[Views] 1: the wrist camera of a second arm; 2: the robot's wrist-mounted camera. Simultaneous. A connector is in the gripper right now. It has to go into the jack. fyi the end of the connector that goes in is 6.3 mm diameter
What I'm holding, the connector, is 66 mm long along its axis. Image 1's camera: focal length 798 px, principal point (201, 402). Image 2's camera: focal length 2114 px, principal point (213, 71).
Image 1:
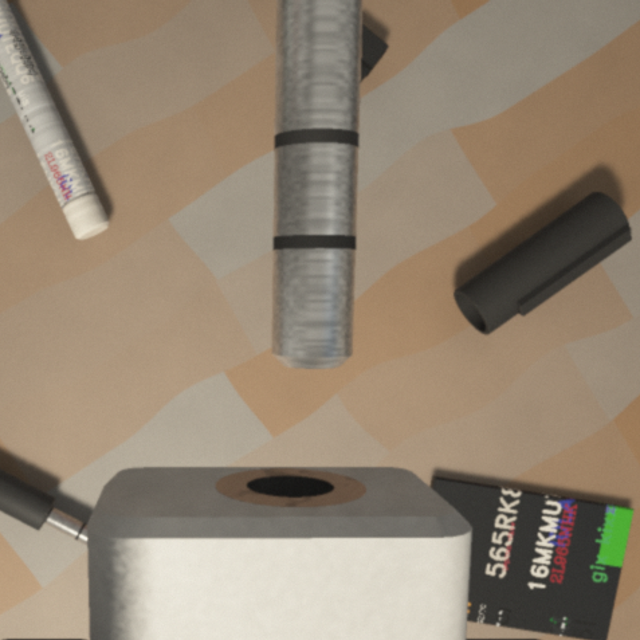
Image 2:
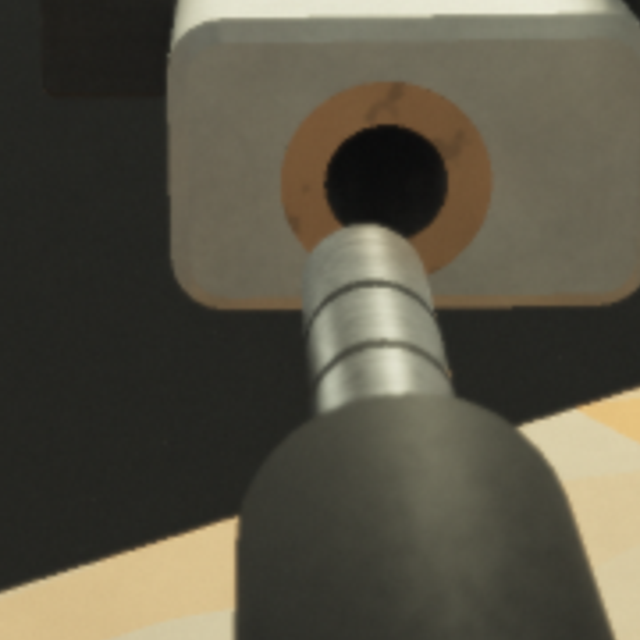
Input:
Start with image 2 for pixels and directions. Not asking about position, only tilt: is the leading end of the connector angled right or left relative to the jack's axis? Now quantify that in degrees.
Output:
0 degrees
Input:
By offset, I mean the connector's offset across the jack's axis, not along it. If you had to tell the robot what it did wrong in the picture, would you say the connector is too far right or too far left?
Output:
I'd say it's too far left.
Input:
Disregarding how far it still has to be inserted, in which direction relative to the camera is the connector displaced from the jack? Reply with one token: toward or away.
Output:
away
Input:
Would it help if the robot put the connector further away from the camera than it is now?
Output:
No
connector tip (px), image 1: (311, 365)
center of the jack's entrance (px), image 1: (290, 486)
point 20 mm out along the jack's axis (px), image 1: (294, 225)
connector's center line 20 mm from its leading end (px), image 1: (317, 101)
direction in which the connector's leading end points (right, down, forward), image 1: [0.00, 0.99, 0.15]
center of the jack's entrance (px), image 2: (386, 183)
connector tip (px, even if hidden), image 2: (362, 277)
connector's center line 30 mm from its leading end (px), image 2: (405, 550)
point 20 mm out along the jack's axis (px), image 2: (414, 313)
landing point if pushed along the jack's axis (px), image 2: (353, 221)
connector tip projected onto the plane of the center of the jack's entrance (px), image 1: (309, 479)
